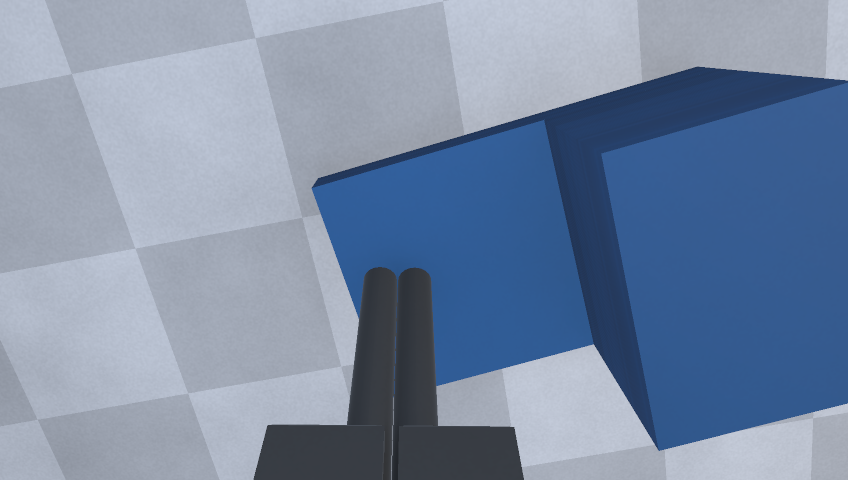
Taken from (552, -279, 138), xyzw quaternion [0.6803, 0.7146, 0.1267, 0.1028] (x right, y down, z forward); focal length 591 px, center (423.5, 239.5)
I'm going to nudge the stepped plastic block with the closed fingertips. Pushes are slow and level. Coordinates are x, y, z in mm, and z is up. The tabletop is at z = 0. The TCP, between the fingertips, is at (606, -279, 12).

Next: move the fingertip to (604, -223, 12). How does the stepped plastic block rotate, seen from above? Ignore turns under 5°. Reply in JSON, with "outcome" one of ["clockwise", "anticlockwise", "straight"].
{"outcome": "anticlockwise"}
